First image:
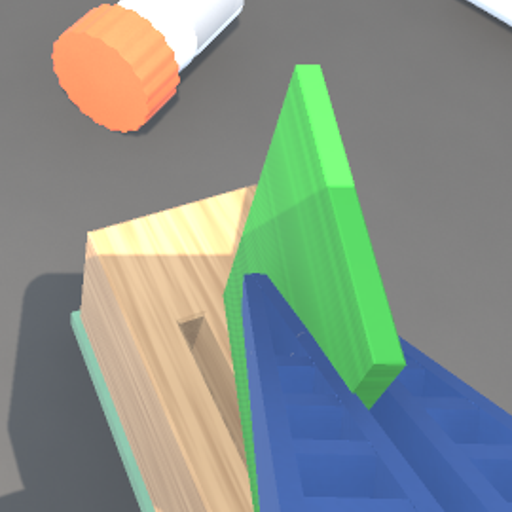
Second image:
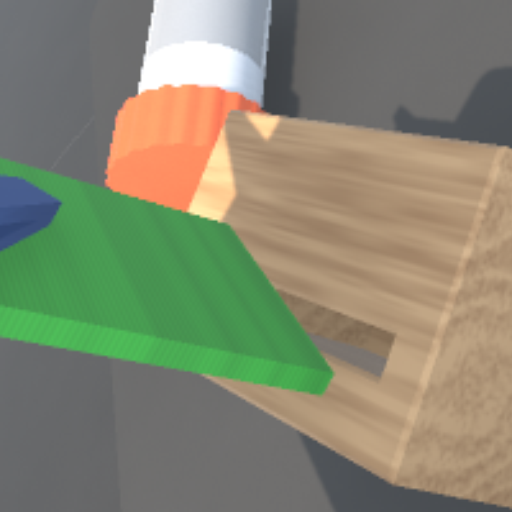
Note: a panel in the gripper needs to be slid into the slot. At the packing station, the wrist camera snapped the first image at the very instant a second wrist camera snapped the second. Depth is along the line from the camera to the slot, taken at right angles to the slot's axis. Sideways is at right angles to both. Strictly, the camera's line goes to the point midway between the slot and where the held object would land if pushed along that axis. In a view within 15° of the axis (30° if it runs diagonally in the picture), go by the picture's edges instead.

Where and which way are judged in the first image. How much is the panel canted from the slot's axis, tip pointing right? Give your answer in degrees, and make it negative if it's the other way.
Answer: 1
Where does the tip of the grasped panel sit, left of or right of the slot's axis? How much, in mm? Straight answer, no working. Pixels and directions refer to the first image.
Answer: left, 1.1 mm
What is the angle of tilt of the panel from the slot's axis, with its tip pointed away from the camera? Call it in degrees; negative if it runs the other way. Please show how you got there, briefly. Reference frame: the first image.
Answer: If it were straight, the panel would be seen about 25° from end-on
It's seen about 22° from end-on
Its tail end leans 25 - 22 = 3° toward the camera, so its tip points away from the camera
So: 3
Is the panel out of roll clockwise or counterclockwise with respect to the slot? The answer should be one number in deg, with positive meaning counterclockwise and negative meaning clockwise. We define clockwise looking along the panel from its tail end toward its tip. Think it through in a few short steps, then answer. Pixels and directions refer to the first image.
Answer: Across its tip, its midline runs from (237, 399) to (255, 399)
Matched to the slot, that would run from (238, 402) to (254, 396)
So it's rolled about 19° clockwise
So: -19
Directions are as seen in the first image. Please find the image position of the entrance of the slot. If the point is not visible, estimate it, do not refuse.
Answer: (243, 421)
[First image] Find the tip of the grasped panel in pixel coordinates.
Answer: (246, 399)
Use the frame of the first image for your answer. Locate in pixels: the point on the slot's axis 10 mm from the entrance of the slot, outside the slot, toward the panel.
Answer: (255, 397)
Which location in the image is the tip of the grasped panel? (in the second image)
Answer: (272, 301)
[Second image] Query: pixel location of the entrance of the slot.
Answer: (300, 319)
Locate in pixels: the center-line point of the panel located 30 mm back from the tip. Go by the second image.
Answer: (30, 242)
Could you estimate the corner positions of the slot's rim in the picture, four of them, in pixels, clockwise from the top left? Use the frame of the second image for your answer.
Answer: (238, 274), (392, 333), (377, 376), (224, 308)
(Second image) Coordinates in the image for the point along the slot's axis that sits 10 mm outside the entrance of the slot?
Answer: (230, 298)
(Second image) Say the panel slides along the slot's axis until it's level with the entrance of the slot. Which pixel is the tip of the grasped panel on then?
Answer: (294, 308)
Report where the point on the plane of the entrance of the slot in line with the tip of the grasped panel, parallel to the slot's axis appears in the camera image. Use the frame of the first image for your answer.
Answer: (242, 407)
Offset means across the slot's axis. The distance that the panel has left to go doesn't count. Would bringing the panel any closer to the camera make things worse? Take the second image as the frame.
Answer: No
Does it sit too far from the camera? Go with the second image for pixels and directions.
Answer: Yes.
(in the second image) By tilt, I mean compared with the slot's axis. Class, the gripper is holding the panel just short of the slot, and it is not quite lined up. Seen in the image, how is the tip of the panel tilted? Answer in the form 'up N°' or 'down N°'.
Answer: up 3°
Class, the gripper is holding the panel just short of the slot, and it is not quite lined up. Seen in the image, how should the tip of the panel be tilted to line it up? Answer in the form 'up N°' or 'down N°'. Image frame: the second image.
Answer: down 3°
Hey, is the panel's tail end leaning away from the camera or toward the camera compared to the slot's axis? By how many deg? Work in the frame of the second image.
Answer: toward, 1°
